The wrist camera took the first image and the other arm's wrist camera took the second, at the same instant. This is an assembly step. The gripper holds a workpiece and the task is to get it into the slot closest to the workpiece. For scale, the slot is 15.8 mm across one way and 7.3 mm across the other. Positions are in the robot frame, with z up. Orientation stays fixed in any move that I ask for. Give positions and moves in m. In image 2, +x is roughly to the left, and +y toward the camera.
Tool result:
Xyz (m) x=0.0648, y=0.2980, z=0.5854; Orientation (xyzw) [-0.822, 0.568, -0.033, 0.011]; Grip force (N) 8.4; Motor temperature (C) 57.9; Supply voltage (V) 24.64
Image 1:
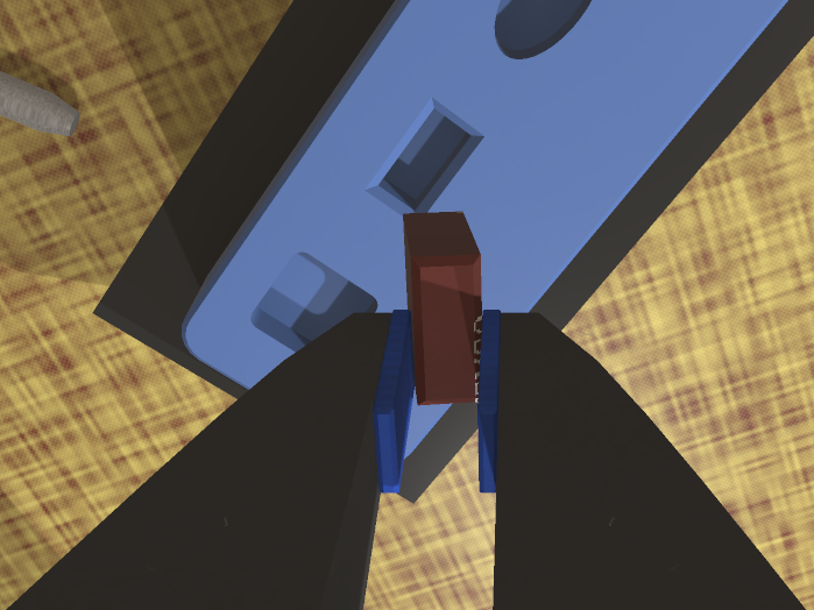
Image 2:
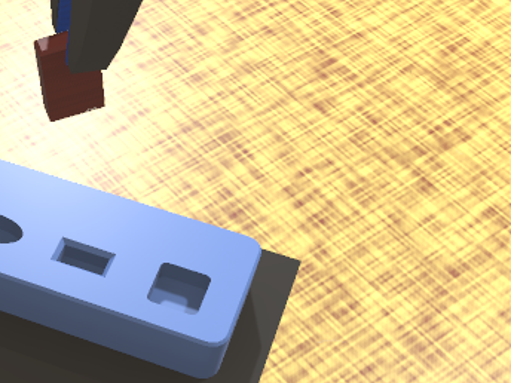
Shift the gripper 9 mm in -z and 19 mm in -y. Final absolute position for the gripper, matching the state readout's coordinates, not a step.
x=0.0648, y=0.2790, z=0.5764
